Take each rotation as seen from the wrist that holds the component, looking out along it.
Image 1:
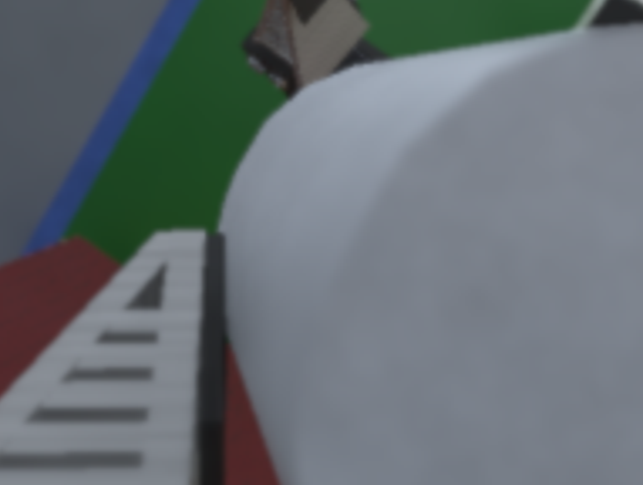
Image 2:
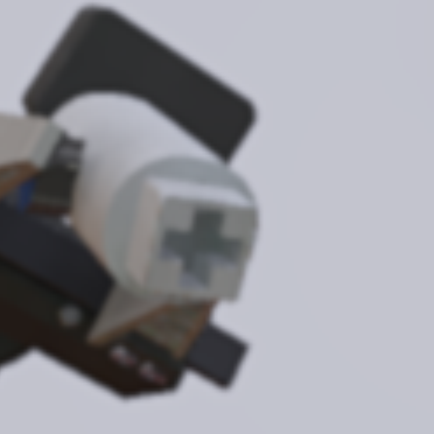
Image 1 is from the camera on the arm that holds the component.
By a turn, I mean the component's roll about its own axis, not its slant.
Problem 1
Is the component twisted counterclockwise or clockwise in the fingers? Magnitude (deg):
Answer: 23° clockwise

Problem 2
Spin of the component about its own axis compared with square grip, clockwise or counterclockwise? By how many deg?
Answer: 23° clockwise
